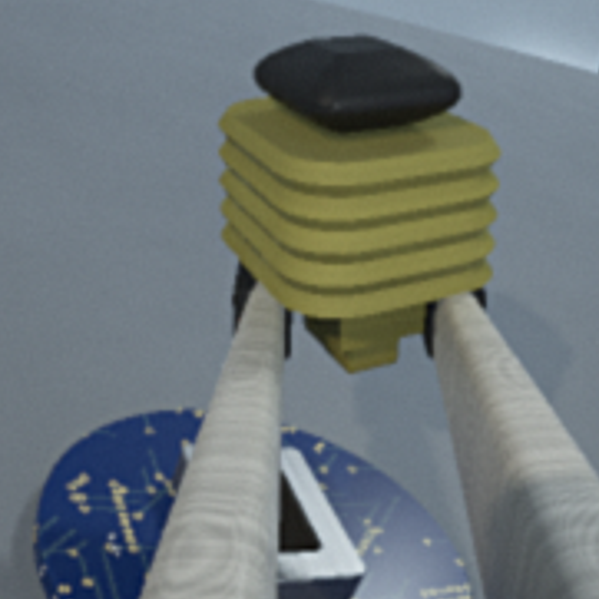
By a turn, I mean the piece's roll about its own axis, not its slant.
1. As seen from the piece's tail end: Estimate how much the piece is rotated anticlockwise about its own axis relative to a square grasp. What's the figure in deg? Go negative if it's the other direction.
23
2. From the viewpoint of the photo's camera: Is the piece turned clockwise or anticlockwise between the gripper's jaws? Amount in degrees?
anticlockwise, 23°
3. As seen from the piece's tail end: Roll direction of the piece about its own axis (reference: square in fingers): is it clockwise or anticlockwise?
anticlockwise
